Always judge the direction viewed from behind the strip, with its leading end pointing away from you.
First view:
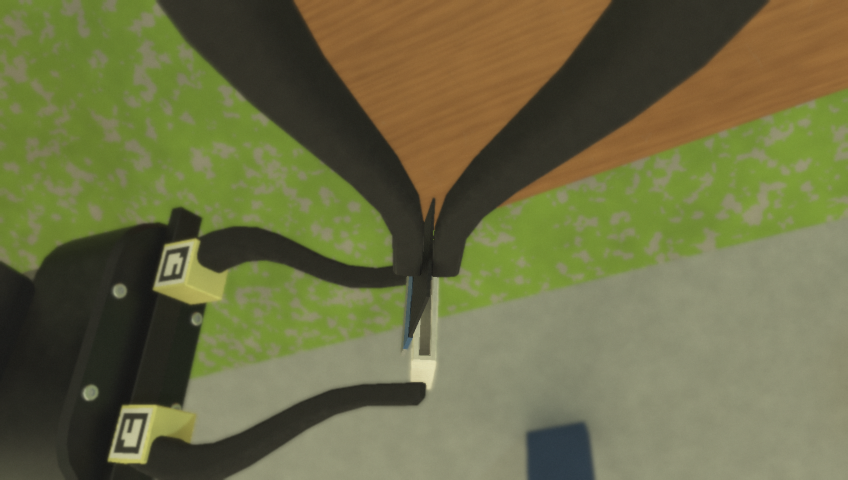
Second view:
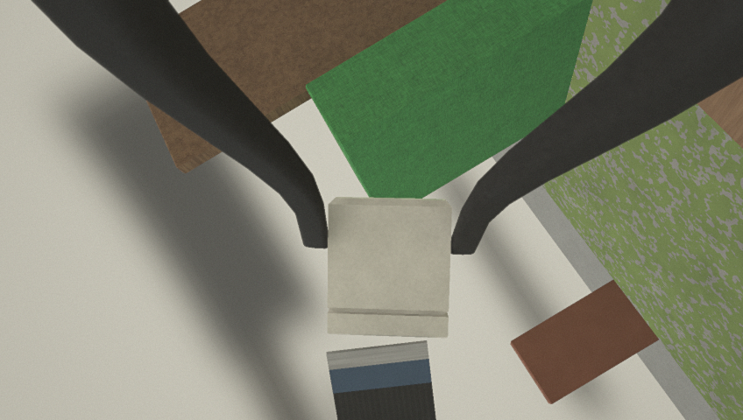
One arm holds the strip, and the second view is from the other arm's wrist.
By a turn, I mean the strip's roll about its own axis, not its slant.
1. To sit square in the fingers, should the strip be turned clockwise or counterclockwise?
Counterclockwise
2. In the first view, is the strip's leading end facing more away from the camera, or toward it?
Away
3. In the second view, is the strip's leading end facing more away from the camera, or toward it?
Toward
